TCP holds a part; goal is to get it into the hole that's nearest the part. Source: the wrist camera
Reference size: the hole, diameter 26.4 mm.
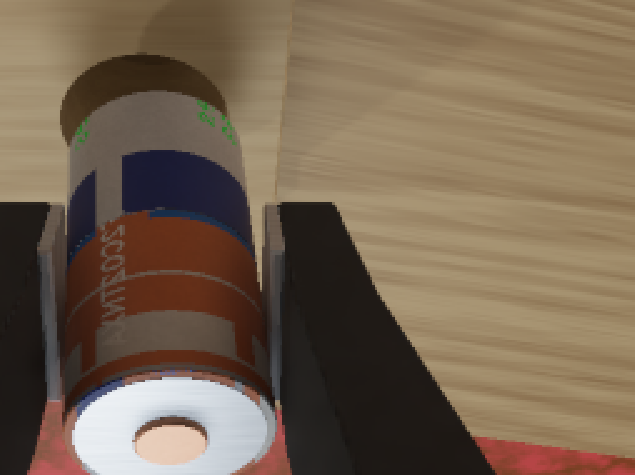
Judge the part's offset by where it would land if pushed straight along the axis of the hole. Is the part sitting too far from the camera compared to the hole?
No
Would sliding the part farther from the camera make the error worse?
No
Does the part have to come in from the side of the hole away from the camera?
No
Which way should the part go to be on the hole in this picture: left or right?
left
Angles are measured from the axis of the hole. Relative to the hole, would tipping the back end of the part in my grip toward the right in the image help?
No
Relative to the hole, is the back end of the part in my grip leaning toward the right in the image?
Yes
